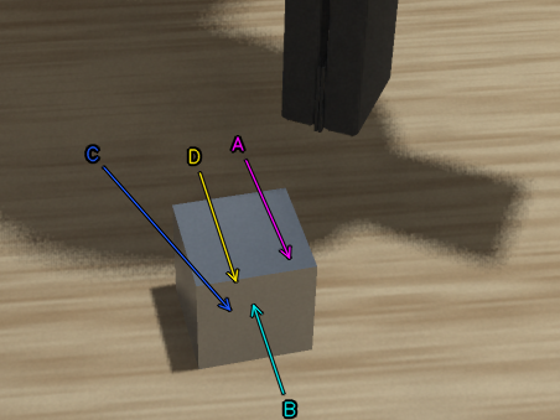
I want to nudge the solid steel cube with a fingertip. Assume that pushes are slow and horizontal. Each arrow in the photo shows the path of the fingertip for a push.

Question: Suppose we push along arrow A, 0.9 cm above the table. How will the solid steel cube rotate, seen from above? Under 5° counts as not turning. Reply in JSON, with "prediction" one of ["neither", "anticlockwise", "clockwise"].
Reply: {"prediction": "clockwise"}

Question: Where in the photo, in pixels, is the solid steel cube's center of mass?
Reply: [242, 277]

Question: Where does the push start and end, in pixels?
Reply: From [246, 160] to [289, 257]
